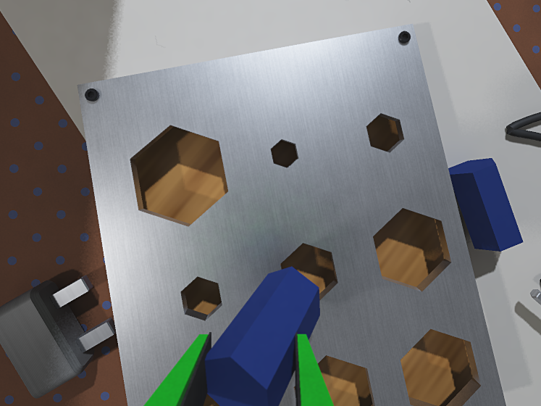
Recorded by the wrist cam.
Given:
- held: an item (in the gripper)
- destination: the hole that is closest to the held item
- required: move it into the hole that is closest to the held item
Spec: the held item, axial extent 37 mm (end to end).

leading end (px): (293, 293)
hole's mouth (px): (309, 273)
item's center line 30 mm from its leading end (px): (249, 367)
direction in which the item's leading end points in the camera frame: [0.42, -0.26, 0.87]
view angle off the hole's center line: 19°
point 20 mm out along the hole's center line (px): (316, 292)
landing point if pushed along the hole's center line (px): (291, 279)
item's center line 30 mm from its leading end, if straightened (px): (301, 338)

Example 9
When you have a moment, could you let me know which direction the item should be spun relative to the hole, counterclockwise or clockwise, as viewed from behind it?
Counterclockwise

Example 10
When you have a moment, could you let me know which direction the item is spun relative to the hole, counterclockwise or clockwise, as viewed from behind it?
Clockwise

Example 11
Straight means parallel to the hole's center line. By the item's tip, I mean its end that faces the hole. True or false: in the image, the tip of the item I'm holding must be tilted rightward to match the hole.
False

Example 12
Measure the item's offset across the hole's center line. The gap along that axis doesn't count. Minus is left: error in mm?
-7.7 mm

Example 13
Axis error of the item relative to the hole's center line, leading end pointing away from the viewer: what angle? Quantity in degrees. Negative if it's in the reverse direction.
-14

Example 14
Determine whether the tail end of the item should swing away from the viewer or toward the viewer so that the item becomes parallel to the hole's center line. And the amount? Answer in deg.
toward, 14°
